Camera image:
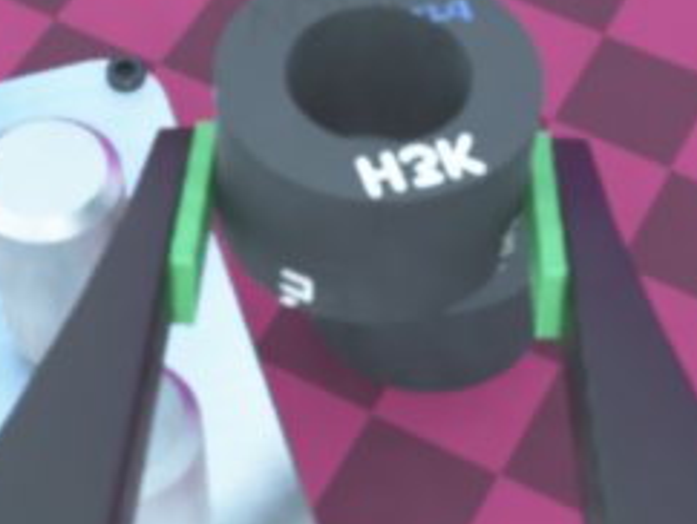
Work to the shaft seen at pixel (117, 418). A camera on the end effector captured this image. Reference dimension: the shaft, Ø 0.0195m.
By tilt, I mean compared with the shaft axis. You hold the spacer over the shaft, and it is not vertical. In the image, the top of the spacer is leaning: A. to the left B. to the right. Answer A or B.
B
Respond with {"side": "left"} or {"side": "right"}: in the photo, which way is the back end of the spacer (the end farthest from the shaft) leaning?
{"side": "right"}
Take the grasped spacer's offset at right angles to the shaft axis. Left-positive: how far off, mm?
-30.3 mm
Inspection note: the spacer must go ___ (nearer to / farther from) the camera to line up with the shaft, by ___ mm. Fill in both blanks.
Nearer to, 20.7 mm
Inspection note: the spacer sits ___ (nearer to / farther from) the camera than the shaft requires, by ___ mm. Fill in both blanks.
Farther from, 20.7 mm
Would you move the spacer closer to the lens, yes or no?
Yes
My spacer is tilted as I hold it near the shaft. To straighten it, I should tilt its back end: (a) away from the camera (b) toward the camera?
b
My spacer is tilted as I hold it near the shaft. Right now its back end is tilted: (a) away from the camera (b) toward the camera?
a
